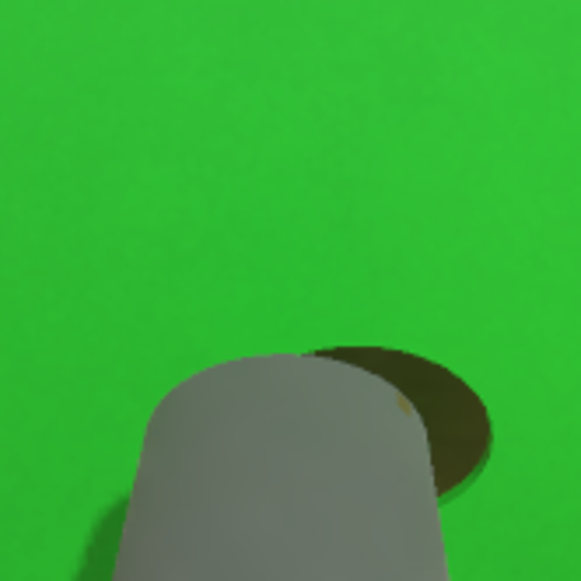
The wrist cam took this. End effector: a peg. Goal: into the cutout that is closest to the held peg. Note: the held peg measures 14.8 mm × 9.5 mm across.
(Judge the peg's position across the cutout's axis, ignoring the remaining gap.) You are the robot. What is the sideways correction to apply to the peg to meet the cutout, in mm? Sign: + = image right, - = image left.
+4 mm
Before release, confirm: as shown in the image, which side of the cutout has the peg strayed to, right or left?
Left
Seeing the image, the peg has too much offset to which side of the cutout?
The left
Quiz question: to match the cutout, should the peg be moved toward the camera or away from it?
Away from it
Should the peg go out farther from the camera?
Yes
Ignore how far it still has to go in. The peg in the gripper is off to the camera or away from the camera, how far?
To the camera, 3 mm.
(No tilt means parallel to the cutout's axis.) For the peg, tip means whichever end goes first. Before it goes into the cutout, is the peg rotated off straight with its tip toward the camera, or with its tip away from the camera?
It's rotated with its tip toward the camera.
